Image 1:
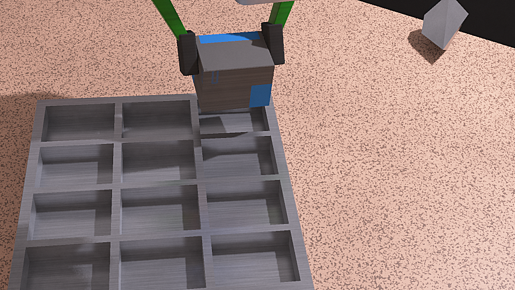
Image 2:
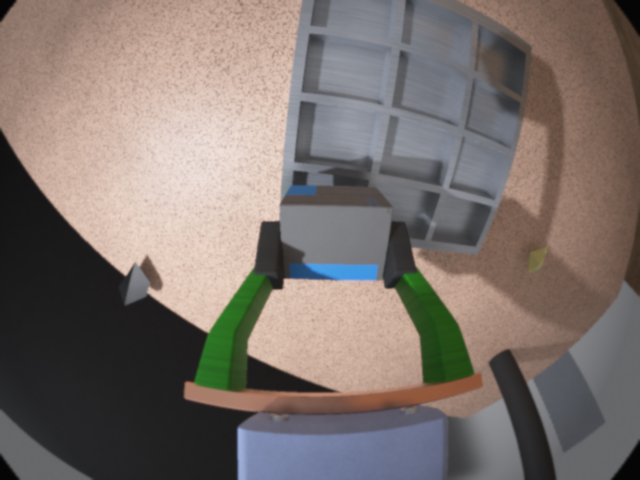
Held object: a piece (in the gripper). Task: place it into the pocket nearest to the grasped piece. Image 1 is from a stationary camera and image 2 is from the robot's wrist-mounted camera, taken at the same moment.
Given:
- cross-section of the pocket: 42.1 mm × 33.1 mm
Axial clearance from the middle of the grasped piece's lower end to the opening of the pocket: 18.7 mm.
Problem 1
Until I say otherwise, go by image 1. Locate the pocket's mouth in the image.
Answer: (232, 114)
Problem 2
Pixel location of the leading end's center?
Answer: (229, 91)
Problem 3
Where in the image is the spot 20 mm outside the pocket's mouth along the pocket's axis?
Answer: (233, 89)
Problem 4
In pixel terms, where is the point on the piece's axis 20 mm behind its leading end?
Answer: (232, 65)
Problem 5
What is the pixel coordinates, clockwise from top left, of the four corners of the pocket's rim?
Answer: (196, 99), (262, 96), (269, 130), (200, 134)
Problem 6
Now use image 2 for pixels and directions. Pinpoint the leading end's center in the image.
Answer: (333, 216)
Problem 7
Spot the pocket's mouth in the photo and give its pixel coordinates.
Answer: (327, 202)
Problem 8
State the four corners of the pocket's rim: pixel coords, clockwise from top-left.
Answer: (293, 170), (369, 180), (357, 232), (288, 224)
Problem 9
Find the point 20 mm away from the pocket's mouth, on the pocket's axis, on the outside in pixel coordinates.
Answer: (329, 217)
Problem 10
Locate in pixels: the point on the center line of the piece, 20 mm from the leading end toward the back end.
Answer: (334, 233)
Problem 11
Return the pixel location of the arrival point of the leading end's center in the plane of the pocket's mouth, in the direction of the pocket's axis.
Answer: (331, 202)
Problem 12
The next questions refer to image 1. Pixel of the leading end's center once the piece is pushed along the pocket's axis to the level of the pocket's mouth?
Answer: (229, 115)
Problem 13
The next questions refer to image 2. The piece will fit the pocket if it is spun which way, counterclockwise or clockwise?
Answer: clockwise
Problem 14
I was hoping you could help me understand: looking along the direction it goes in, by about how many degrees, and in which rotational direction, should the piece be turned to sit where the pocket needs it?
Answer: 7° clockwise
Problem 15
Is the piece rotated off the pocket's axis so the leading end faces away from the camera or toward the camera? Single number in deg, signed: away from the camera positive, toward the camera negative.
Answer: +5
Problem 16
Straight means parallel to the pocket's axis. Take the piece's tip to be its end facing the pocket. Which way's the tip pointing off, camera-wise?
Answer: Away from the camera.
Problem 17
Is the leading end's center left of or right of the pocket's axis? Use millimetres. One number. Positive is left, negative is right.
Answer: -2.0
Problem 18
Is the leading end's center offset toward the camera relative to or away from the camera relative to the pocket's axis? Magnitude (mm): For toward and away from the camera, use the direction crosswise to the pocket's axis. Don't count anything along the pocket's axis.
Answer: Away, 0.4 mm
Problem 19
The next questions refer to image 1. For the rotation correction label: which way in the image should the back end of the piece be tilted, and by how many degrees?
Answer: Left, 3°
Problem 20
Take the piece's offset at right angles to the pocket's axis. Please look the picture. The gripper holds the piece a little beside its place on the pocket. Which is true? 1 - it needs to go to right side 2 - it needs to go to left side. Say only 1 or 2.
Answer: 1
